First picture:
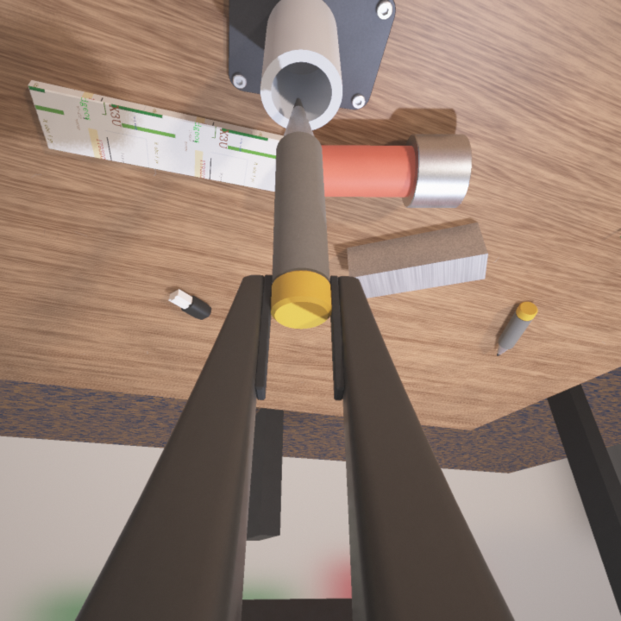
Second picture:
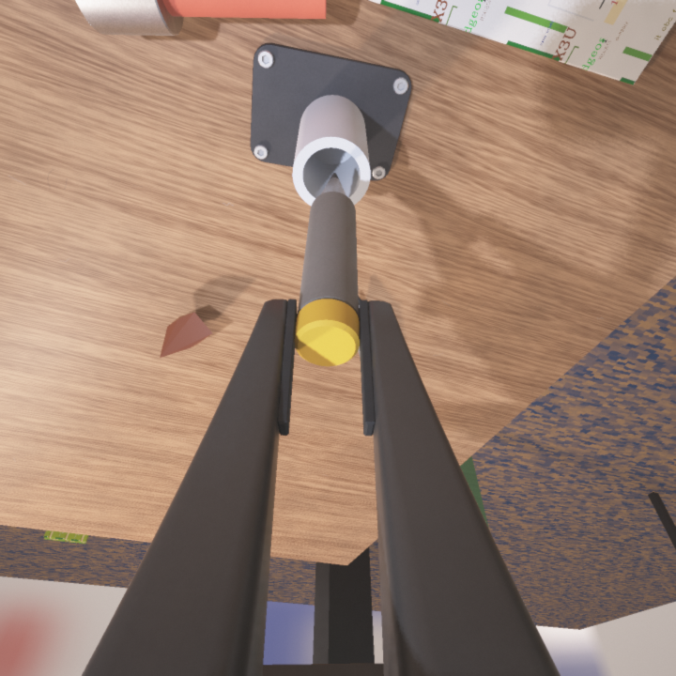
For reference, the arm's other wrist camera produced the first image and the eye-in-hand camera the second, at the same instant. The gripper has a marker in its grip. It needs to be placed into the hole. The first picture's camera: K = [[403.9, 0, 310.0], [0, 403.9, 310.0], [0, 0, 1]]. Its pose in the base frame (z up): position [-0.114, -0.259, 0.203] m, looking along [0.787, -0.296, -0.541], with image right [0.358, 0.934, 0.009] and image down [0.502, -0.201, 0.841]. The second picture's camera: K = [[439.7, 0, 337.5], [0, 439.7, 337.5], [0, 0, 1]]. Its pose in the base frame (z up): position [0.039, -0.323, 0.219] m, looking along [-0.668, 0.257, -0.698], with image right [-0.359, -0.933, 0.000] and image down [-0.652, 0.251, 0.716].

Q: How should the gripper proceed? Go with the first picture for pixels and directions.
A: It's lined up and straight, so guide it straight in.
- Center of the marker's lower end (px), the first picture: x=298, y=99
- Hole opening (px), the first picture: x=301, y=94
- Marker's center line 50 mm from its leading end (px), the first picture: x=299, y=191
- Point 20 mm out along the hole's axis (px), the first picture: x=301, y=125
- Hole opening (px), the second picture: x=331, y=176
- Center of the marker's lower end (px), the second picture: x=334, y=174
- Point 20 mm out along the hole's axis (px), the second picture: x=331, y=201
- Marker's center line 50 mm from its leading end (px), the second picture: x=331, y=243
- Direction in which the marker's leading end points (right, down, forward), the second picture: [0.01, -0.70, 0.72]
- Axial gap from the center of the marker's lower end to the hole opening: 1.4 mm
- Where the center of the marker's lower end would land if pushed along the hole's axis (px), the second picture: x=334, y=173
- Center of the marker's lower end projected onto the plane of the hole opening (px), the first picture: x=298, y=97

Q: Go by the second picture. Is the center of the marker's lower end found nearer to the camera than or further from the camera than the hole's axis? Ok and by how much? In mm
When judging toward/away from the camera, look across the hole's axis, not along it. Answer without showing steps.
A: Nearer, 1.5 mm

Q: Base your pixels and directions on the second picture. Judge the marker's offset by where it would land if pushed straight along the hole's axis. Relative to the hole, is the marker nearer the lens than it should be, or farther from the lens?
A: Nearer

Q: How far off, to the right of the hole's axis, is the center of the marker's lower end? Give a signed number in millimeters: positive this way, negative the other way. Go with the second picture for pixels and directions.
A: 1.2

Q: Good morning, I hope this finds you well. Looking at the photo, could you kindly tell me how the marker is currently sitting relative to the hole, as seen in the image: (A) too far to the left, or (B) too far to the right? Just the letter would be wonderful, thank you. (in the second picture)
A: B
